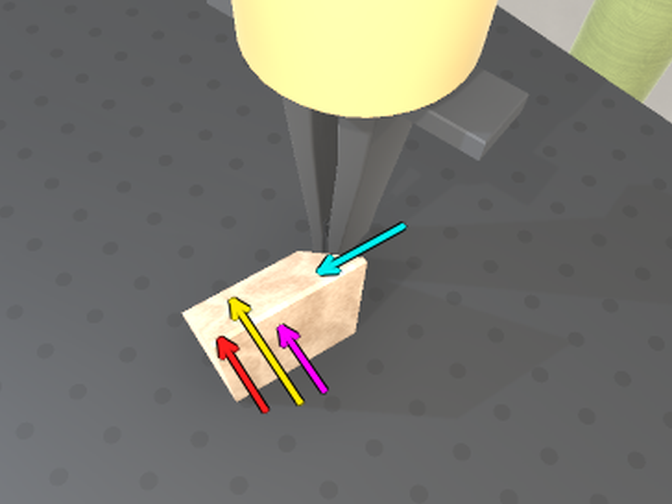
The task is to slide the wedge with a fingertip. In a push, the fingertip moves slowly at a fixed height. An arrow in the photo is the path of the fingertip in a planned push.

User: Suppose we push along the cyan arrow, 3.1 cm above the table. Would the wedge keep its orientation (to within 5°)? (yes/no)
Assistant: yes
